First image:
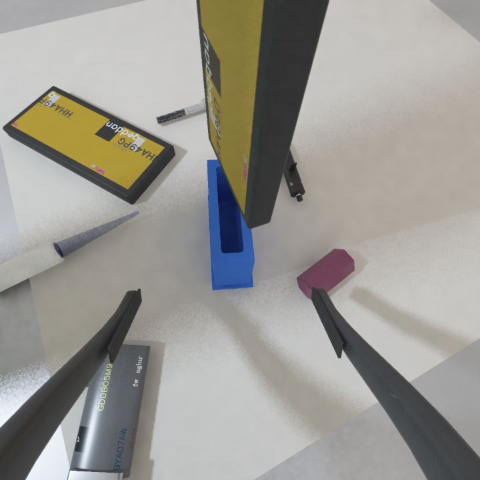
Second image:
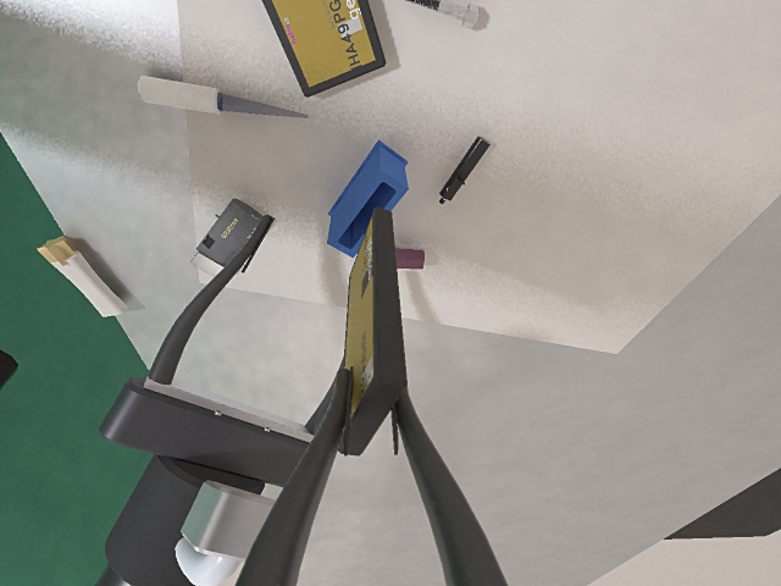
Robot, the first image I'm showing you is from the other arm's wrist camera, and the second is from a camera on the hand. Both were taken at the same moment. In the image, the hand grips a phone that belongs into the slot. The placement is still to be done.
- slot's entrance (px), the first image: (229, 206)
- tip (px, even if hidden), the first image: (237, 178)
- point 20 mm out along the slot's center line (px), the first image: (228, 186)
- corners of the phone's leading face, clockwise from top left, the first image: (211, 140), (226, 136), (267, 221), (250, 227)
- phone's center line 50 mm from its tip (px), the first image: (241, 84)
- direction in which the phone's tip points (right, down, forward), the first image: [-0.03, 0.42, 0.91]
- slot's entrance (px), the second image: (365, 217)
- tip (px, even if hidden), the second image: (369, 245)
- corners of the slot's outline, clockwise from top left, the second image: (382, 180), (397, 191), (351, 250), (336, 242)
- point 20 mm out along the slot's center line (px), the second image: (365, 233)
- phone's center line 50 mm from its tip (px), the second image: (369, 299)
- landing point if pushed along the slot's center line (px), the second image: (369, 222)
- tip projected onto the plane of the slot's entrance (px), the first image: (236, 208)

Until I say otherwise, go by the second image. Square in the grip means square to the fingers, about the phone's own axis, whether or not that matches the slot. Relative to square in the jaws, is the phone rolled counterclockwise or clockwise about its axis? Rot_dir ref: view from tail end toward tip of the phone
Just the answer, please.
clockwise

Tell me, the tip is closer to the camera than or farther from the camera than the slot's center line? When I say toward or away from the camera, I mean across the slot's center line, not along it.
farther

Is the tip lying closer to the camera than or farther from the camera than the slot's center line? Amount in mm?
farther, 3.3 mm

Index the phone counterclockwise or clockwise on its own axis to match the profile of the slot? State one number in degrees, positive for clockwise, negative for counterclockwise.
+16

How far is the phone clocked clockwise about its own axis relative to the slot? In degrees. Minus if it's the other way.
-16
